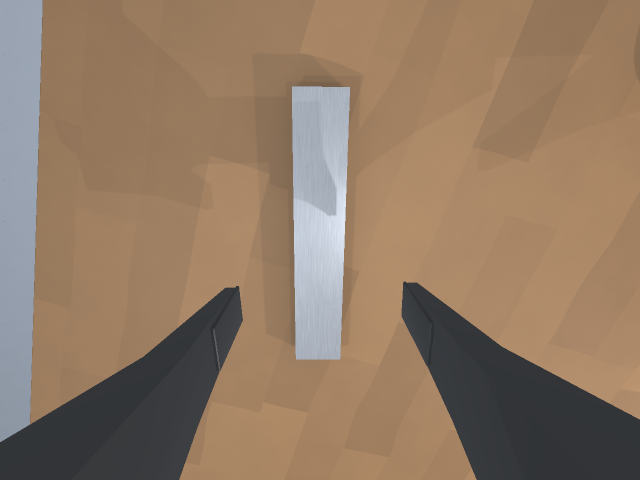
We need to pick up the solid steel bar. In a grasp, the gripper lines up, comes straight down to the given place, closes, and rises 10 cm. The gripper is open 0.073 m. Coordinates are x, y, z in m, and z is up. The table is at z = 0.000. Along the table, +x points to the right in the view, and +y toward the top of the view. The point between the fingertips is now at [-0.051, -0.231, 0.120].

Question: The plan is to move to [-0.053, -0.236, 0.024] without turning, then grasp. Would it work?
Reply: No.

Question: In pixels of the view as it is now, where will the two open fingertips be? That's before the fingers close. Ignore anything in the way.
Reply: [269, 247] and [363, 245]

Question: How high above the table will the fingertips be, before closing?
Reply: 0.024 m
